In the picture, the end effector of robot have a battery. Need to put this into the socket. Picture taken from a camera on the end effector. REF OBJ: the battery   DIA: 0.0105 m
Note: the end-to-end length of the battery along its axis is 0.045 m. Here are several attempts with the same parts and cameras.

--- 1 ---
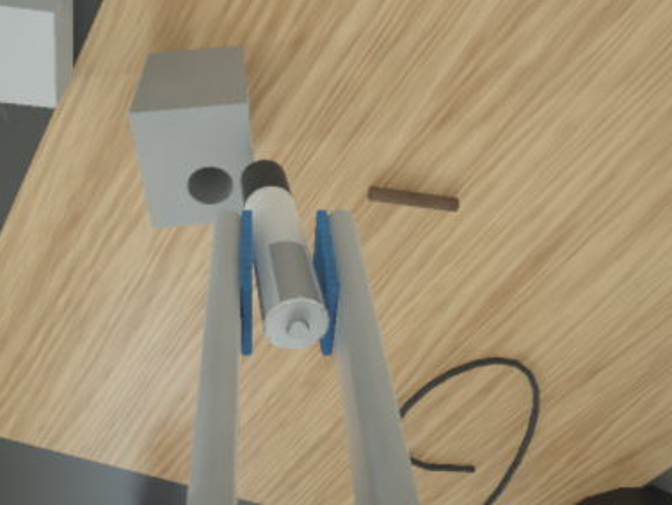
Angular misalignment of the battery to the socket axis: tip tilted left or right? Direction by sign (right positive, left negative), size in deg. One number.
-3.6

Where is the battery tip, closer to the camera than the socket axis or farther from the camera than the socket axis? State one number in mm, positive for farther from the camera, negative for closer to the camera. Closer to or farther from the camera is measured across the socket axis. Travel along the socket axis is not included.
-4

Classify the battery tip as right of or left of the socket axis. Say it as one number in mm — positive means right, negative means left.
12

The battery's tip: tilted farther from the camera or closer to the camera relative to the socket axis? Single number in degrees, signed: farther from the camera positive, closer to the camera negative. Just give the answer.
3.9
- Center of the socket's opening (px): [210, 185]
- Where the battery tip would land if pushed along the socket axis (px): [262, 171]

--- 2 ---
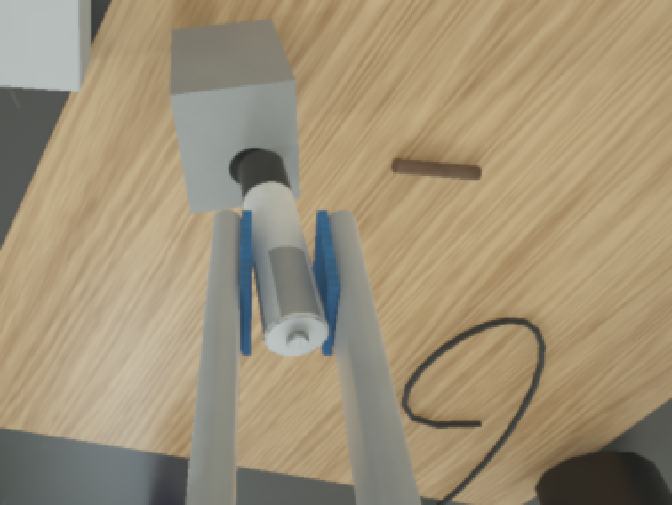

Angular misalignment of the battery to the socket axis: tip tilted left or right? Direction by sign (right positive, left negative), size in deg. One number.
0.2

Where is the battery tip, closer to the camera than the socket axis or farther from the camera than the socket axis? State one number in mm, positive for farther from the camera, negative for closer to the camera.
0

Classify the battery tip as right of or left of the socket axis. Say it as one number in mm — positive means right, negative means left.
2

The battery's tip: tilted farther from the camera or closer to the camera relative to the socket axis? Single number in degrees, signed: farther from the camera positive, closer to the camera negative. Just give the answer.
-0.3
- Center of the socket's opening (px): [252, 167]
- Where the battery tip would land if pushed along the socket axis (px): [261, 167]
